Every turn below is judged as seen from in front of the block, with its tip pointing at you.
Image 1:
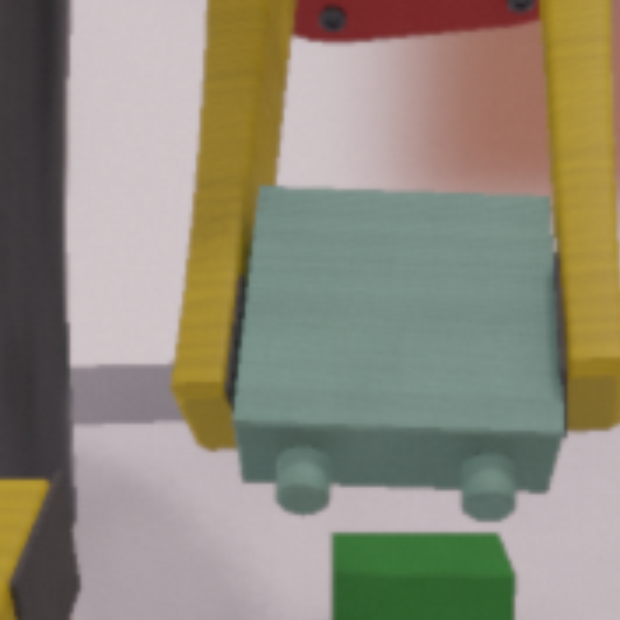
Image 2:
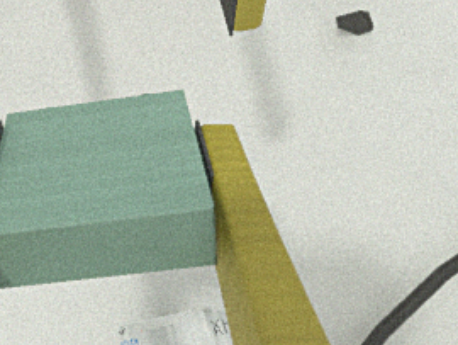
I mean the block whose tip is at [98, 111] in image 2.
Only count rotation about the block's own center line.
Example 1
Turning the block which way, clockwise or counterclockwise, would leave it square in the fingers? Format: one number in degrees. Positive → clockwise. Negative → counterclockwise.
-9
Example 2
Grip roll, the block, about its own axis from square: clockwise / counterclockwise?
Clockwise
